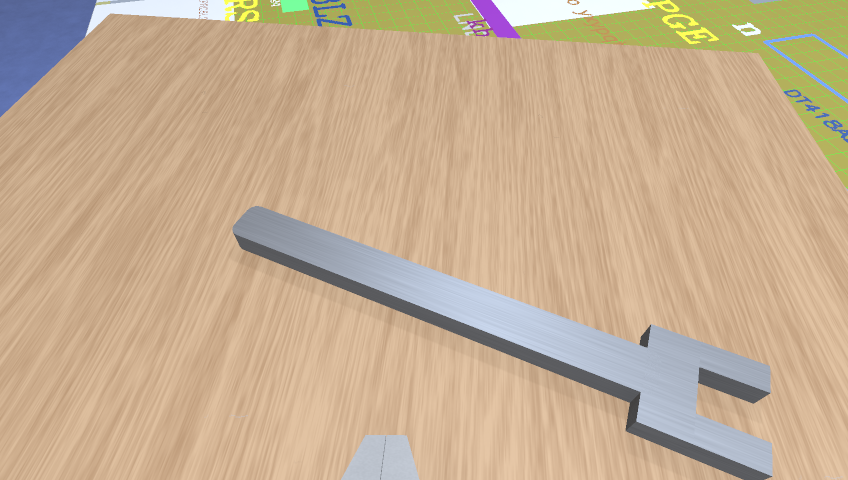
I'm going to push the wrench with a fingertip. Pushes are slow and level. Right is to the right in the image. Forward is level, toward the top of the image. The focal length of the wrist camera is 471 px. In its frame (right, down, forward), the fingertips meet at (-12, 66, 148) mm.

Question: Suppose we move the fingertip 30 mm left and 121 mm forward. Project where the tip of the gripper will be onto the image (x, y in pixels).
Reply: (334, 177)

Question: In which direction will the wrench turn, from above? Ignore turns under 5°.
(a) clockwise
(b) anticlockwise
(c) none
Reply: a
